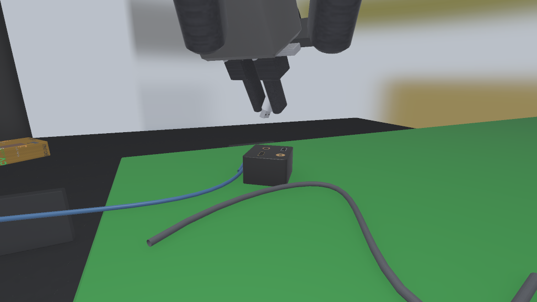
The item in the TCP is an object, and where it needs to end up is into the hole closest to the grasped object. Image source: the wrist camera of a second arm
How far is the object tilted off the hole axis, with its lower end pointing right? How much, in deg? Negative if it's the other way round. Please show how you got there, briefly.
Lower end at [264, 117]
10 mm back along its center line: [267, 108]
If it were straight, that would be at [264, 108]
The difference has a component of 3.1 px right
At about 0.91 px/mm, that's 3.1 / 0.91 = 3.4 mm
Its back end leans asin(3.4 / 10) = 20° that way, so its lower end points left
So: -20

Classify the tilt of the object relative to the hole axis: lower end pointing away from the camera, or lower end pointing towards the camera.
Away

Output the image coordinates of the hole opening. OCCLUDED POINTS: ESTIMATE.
[261, 153]

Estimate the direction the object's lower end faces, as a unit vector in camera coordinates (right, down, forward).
[-0.35, 0.85, 0.39]

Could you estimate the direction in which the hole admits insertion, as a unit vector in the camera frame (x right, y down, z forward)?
[-0.01, 0.96, 0.27]

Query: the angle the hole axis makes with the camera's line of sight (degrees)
74°

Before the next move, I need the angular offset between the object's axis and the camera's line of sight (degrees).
74°

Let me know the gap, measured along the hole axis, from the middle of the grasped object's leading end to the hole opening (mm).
40.7 mm

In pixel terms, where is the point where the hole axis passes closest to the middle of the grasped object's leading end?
[261, 117]

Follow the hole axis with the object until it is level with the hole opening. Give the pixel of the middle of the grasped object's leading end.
[264, 152]
